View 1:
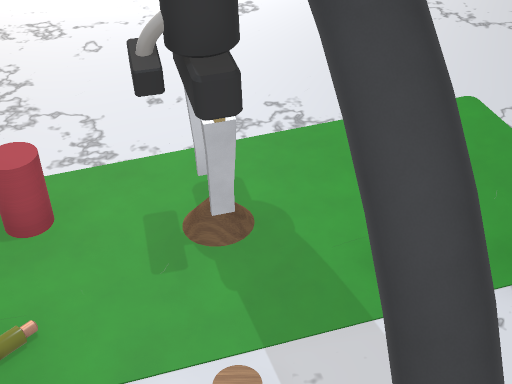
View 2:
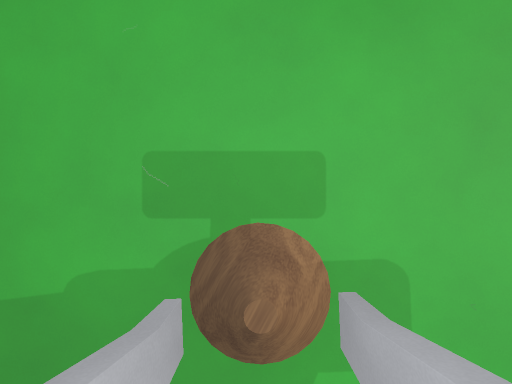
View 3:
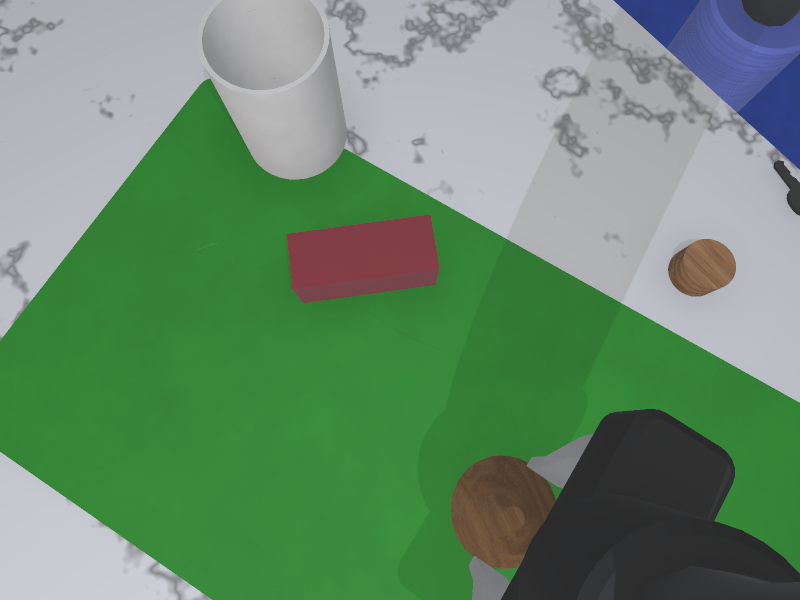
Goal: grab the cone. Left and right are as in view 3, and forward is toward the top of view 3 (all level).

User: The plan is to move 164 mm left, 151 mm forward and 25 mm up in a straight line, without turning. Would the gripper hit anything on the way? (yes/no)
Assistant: no
